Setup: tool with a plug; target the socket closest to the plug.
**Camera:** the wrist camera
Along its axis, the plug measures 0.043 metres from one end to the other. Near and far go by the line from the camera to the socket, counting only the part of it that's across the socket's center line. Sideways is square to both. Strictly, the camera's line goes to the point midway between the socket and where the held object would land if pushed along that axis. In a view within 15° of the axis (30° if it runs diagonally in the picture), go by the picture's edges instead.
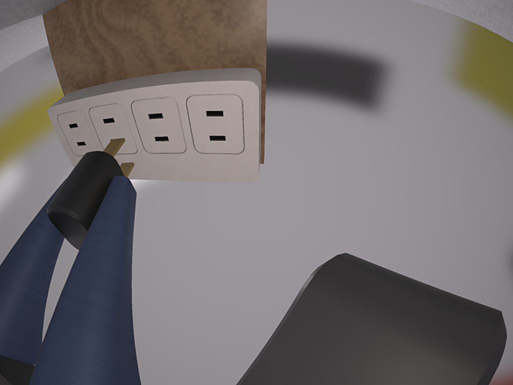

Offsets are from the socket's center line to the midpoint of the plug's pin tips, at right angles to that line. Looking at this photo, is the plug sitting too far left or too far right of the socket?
It's sitting too far left.
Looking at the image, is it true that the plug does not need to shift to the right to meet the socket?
No
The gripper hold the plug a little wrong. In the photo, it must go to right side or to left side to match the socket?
Right side
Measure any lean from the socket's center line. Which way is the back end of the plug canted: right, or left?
It's canted right.
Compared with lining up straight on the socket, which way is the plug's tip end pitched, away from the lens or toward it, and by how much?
Away from the lens, 2.8°
